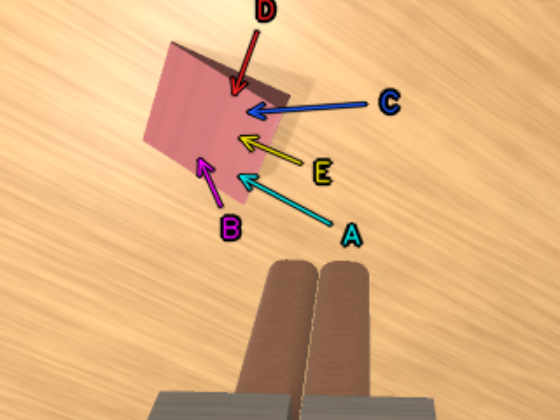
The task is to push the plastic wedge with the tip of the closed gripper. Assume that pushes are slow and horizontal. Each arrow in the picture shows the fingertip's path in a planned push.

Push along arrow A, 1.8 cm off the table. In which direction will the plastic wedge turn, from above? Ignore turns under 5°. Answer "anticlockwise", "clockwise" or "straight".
clockwise
